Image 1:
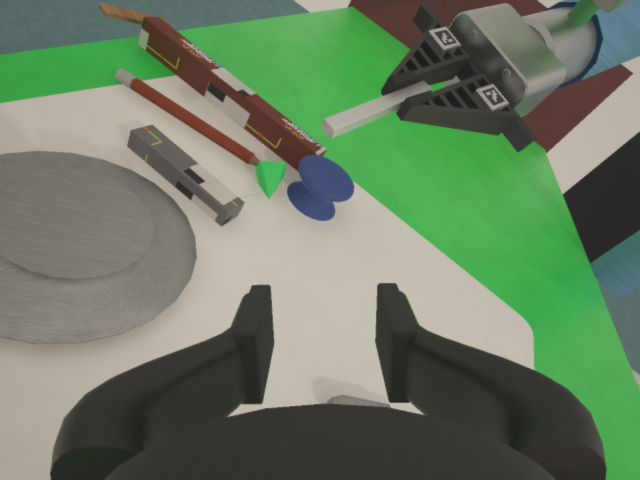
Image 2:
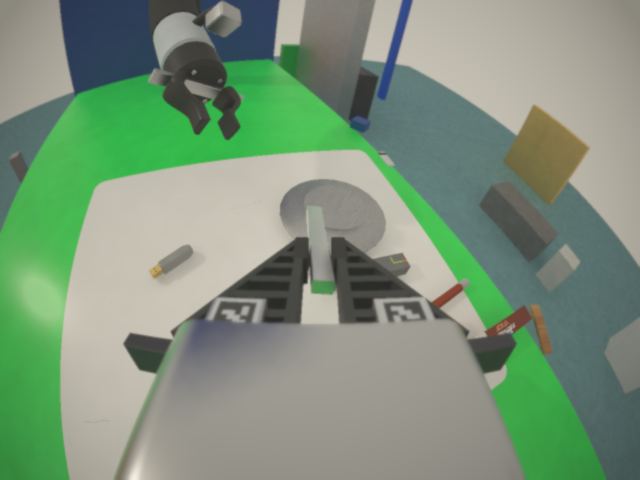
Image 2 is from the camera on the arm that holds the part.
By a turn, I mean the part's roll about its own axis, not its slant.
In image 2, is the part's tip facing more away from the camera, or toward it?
away
